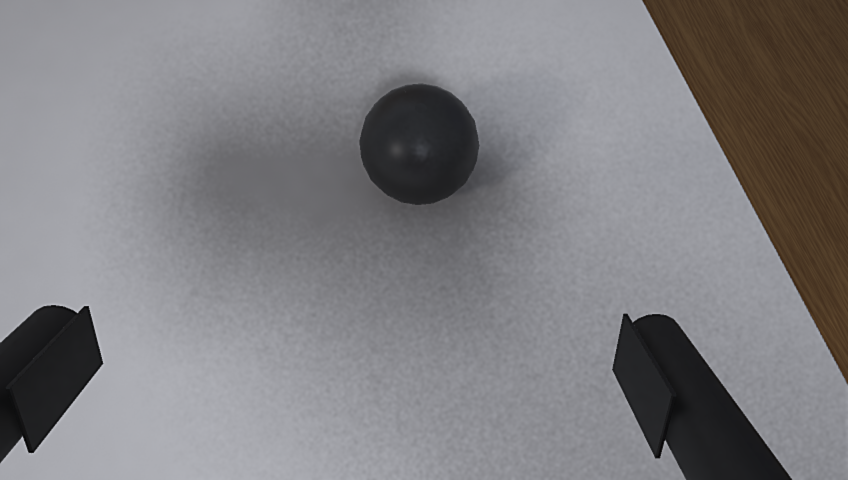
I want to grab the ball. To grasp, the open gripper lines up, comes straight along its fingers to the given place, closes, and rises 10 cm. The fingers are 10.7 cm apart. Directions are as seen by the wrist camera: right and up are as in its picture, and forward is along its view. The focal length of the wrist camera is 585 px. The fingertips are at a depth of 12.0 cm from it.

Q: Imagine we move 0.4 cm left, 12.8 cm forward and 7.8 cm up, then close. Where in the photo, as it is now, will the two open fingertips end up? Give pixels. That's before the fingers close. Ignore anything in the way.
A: (257, 101) and (509, 107)

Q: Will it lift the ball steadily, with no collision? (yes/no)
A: no
